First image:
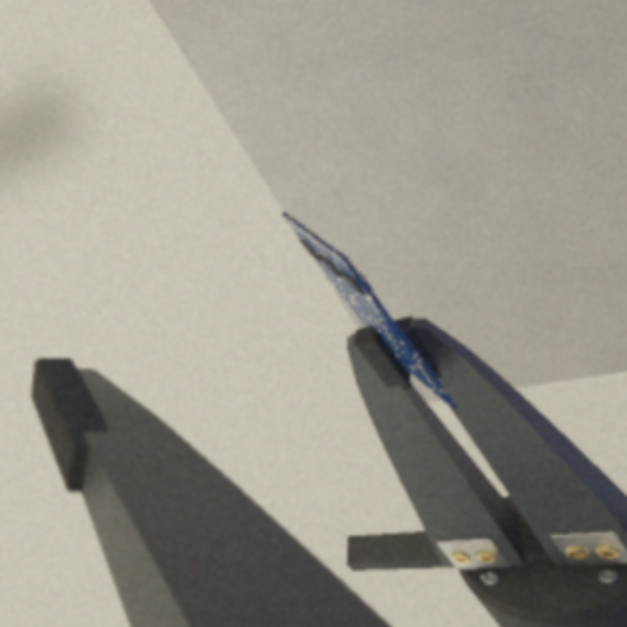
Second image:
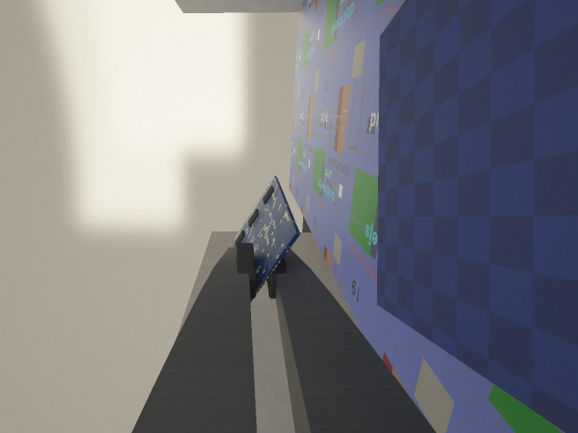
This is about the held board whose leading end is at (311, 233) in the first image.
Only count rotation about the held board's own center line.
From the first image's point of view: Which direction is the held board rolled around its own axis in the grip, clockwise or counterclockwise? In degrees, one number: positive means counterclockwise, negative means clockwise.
30
